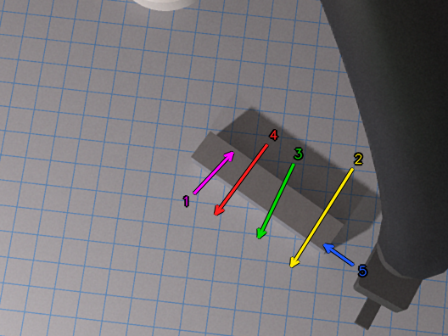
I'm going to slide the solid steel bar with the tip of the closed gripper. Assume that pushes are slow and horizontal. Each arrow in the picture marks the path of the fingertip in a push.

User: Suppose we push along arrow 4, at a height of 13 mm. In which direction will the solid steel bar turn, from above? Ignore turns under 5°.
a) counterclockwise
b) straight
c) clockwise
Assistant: a

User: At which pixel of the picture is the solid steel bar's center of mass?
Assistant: [266, 193]
